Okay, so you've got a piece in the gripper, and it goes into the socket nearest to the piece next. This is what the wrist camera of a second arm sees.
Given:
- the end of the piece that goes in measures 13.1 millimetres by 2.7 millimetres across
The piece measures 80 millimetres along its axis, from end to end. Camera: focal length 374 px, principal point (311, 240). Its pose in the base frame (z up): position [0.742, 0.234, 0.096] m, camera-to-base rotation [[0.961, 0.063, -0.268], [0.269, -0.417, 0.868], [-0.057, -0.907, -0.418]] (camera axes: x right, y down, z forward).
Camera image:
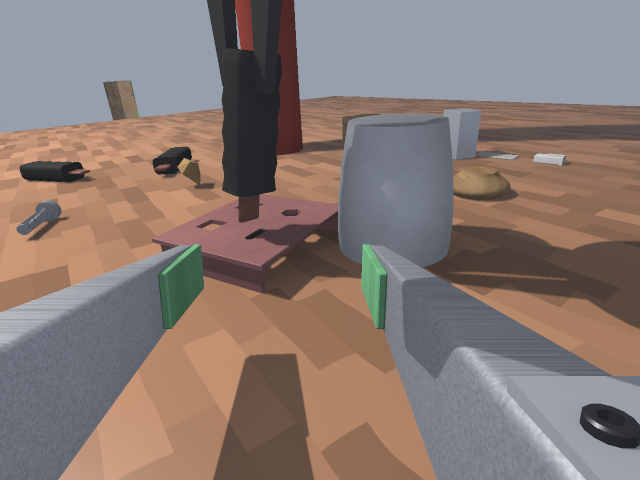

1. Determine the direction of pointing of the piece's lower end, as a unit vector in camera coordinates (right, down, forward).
[-0.09, 0.91, 0.41]
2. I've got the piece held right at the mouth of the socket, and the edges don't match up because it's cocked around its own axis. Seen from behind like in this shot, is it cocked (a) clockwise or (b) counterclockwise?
a
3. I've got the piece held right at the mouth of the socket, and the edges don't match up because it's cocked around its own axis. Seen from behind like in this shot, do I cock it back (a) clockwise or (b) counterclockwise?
b
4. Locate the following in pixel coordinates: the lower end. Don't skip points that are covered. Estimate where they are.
(248, 219)
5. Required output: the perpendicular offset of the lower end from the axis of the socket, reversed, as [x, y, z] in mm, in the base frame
[3.1, 0.1, 0.0]
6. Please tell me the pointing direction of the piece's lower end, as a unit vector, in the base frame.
[-0.14, -0.05, -0.99]
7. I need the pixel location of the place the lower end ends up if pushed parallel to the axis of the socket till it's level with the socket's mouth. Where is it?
(250, 233)
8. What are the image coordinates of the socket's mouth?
(256, 233)
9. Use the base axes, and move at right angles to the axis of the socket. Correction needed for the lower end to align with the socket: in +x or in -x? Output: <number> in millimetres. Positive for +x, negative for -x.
3.1
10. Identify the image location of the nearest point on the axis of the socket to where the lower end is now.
(254, 220)
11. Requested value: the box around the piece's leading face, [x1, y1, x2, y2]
[238, 216, 259, 223]
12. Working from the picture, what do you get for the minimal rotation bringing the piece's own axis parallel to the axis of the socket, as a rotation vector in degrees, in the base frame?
[3, -8, 0]
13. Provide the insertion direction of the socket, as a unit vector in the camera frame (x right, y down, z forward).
[0.06, 0.91, 0.42]
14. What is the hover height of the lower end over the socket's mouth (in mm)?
7.9 mm
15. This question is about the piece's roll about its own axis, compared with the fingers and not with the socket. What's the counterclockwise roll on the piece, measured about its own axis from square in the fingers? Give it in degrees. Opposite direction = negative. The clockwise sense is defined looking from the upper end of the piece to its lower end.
0
